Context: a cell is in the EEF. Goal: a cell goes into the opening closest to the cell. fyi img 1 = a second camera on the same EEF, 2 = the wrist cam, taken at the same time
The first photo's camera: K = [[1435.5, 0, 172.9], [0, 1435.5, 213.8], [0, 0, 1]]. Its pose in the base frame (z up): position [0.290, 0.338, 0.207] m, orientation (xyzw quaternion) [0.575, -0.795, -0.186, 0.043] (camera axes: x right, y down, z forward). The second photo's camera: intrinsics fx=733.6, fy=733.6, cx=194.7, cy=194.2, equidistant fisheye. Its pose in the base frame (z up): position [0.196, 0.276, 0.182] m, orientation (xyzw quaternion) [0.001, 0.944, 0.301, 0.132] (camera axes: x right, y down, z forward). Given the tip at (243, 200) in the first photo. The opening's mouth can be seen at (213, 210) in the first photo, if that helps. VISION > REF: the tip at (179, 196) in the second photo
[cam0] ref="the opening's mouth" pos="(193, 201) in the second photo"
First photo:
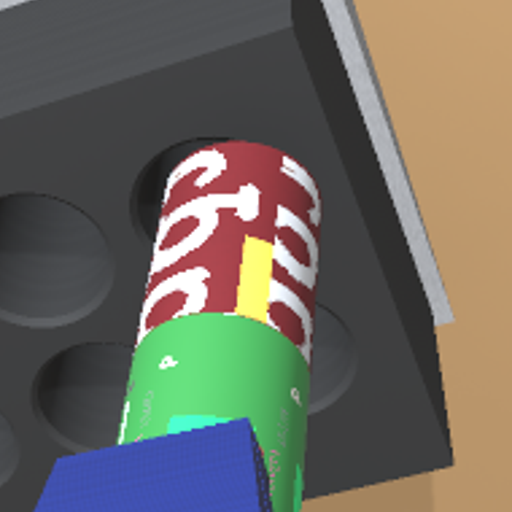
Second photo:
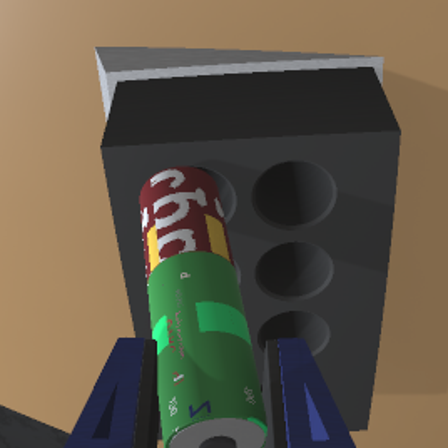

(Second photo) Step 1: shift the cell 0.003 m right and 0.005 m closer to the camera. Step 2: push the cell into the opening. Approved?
No. That move goes the wrong way. Tilt the cell's back end 8 degrees left and 5 degrees closer to the camera, pivoting on its tip. Move the cell 0.003 m right and 0.005 m farther from the camera. Then push it straight in.
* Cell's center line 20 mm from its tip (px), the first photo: (227, 324)
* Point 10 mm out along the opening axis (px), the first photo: (210, 257)
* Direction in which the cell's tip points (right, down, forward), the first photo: [0.12, -0.67, 0.73]
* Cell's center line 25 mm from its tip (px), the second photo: (191, 275)
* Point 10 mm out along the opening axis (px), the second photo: (192, 227)
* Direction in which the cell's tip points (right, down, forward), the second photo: [-0.12, -0.65, 0.75]
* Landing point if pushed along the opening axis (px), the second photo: (179, 185)
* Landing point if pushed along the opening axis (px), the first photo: (244, 180)
